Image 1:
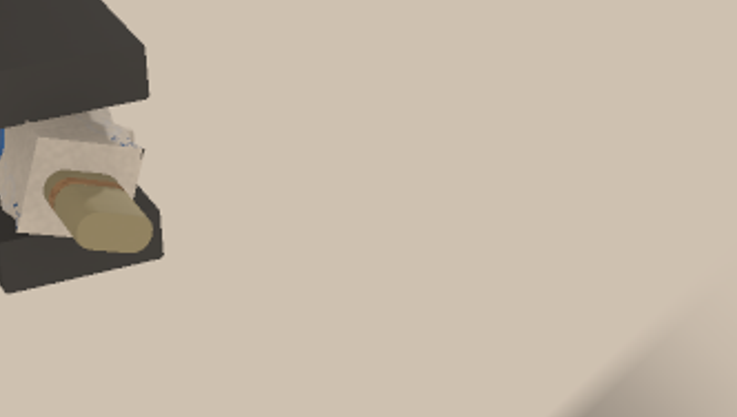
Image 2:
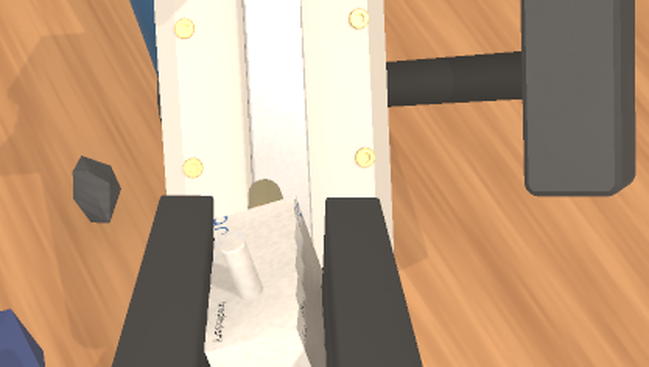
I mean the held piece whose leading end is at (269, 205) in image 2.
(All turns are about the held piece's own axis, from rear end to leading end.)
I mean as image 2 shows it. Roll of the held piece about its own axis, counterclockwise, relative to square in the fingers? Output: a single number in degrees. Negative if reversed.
19
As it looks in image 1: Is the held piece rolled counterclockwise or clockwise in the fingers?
clockwise
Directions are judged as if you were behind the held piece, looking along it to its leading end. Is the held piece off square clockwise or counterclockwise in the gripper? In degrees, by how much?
counterclockwise, 19°
